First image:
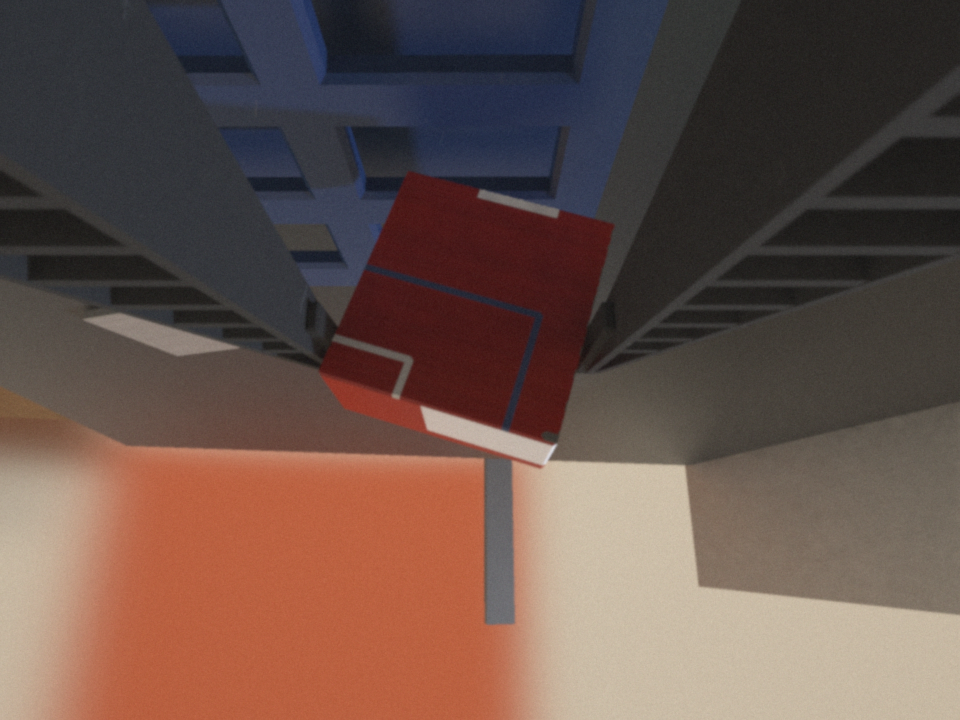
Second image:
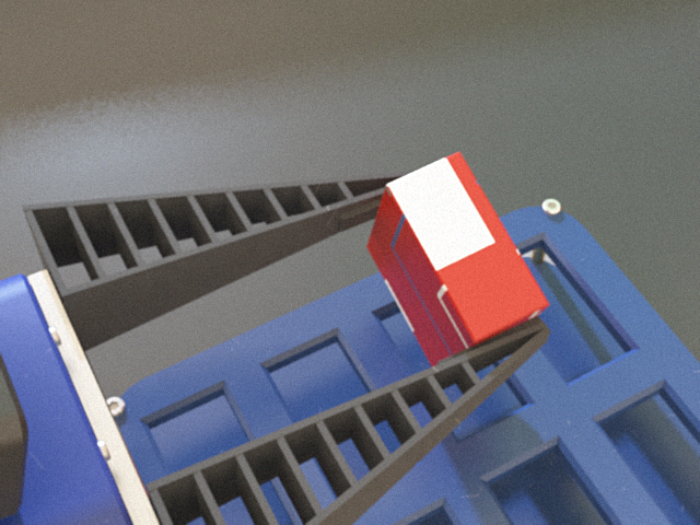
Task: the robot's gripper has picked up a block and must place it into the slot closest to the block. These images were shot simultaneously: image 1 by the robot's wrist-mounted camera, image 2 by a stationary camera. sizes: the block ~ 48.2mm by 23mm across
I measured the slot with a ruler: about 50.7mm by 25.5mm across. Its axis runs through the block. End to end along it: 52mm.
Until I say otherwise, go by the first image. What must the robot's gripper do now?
Swing the block's rear end 17° to the right and 4° further from the camera, pivoting on its leading end. Shift the block 13 mm to the left. Then slide it straight in.
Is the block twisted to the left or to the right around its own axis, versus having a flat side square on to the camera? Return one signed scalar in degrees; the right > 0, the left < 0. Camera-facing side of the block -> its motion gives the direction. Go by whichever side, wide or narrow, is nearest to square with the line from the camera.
-8
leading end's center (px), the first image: (507, 225)
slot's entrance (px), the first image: (455, 166)
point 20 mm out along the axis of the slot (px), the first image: (454, 236)
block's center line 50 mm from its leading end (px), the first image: (441, 414)
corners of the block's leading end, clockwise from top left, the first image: (411, 171), (612, 223), (593, 274), (419, 227)
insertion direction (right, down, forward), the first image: [0.00, -0.95, 0.31]
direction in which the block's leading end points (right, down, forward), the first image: [0.30, -0.88, 0.36]
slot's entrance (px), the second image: (450, 356)
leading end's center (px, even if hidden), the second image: (434, 297)
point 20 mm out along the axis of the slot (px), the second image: (456, 323)
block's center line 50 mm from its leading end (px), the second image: (465, 246)
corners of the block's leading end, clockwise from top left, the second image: (368, 248), (428, 220), (501, 348), (440, 379)
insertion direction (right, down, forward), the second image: [0.00, 0.57, 0.82]
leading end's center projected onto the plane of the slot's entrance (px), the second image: (430, 325)
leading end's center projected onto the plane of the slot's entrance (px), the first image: (506, 166)
